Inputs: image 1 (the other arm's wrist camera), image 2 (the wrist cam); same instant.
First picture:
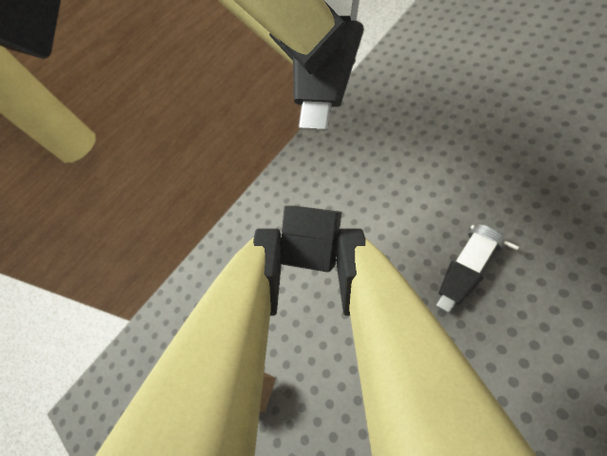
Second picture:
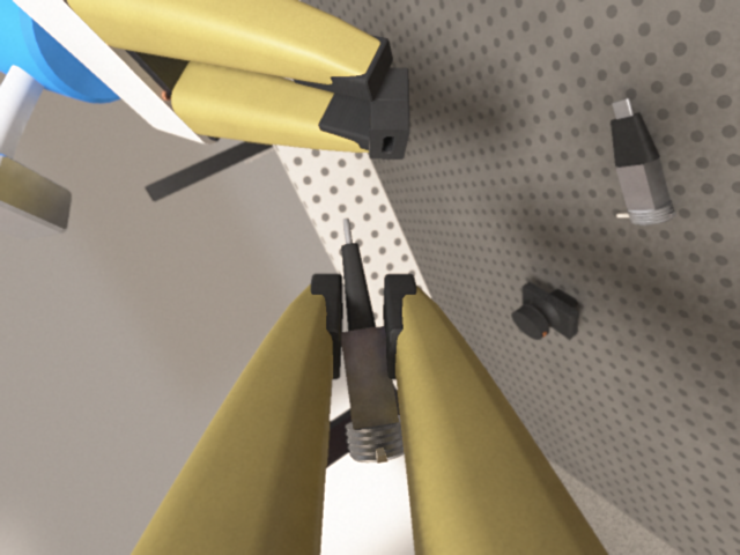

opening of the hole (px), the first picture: (313, 208)
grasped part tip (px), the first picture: (313, 129)
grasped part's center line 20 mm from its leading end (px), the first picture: (321, 75)
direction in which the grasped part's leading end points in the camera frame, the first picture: [-0.14, 0.99, -0.04]
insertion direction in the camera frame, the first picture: [-0.11, 0.99, 0.11]
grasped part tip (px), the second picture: (346, 223)
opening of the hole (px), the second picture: (388, 145)
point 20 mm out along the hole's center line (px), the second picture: (389, 197)
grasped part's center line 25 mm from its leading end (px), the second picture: (356, 293)
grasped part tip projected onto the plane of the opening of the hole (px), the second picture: (346, 144)
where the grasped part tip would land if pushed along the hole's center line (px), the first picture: (304, 209)

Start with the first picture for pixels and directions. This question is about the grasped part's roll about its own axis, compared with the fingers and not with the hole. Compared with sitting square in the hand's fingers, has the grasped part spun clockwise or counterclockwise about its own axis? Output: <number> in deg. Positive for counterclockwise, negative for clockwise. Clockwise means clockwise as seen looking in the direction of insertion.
0

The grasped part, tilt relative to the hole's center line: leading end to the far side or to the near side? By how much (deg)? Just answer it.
8° to the near side

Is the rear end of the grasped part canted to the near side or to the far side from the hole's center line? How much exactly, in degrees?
8° to the far side

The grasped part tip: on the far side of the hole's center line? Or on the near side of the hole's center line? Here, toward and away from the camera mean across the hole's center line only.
near side

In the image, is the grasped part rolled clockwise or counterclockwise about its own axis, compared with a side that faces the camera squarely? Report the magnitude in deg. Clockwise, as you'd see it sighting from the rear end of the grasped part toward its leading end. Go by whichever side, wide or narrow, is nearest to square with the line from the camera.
14° clockwise

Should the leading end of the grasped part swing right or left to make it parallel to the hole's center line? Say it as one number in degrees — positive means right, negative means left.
2
